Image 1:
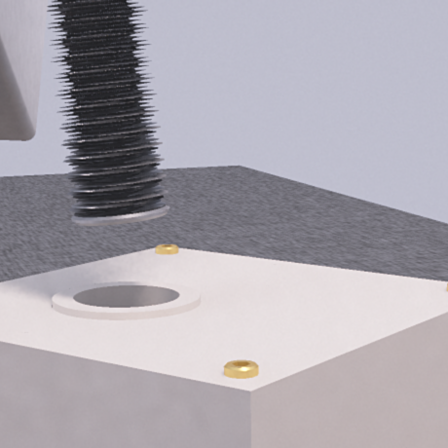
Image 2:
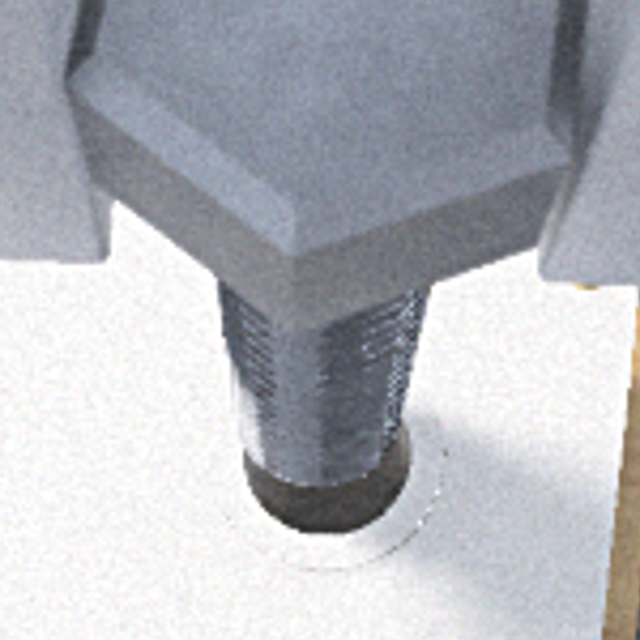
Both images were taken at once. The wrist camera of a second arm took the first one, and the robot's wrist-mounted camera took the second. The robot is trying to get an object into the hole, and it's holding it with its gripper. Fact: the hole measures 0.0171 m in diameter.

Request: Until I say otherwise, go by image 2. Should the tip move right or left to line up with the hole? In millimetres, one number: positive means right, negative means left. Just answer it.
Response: -0.3
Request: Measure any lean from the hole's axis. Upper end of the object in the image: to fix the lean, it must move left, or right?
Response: left
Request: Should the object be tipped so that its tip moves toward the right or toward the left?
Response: Its tip should move toward the right.
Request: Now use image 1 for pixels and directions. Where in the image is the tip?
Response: (120, 217)
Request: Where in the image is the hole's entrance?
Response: (126, 296)
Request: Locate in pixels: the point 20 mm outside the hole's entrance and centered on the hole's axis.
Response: (123, 172)
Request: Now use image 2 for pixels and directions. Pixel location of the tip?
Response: (318, 408)
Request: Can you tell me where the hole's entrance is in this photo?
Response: (326, 453)
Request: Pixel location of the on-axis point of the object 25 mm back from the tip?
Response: (322, 309)
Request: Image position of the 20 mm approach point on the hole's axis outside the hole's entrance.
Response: (311, 396)
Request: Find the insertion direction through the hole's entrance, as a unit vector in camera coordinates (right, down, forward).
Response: [0.05, 0.26, 0.96]
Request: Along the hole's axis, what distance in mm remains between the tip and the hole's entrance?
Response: 12.8 mm
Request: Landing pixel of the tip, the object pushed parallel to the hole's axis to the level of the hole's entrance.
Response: (327, 443)
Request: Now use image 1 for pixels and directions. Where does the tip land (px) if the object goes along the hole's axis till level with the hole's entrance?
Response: (123, 297)
